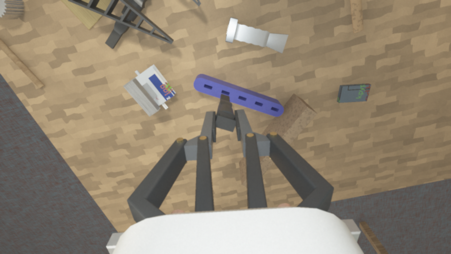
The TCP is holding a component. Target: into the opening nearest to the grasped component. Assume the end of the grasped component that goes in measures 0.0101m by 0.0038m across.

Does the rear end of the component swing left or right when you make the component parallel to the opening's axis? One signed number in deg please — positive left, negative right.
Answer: 0
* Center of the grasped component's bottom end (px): (224, 96)
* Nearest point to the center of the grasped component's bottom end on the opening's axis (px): (225, 100)
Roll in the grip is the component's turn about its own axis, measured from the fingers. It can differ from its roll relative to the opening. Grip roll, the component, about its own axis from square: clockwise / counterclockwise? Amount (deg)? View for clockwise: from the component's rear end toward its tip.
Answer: Hard to tell from this view: somewhere between 38° clockwise and 7° clockwise. A closer look or another angle would help.
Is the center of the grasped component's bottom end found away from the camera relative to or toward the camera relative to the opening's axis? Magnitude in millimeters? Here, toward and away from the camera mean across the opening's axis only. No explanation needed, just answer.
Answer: Toward, 4 mm
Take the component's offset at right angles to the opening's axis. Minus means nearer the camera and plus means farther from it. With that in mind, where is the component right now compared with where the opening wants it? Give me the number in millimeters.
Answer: -4 mm
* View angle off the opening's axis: 17°
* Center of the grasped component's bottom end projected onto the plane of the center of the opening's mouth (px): (224, 89)
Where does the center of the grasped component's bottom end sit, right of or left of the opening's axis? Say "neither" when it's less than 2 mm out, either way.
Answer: neither
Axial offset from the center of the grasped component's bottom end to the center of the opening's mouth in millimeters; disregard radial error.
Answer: Unclear from this far: probably 12 to 40 mm. A closer look would settle it.
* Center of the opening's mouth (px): (225, 92)
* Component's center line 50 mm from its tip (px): (225, 113)
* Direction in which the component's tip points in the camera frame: [-0.01, -0.44, 0.90]
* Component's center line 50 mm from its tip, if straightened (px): (225, 113)
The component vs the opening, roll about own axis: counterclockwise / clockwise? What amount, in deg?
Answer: Unclear from this view: probably between 19° clockwise and 12° counterclockwise. A closer look or another angle would help.
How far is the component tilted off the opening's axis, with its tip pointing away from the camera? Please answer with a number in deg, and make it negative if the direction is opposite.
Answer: 1
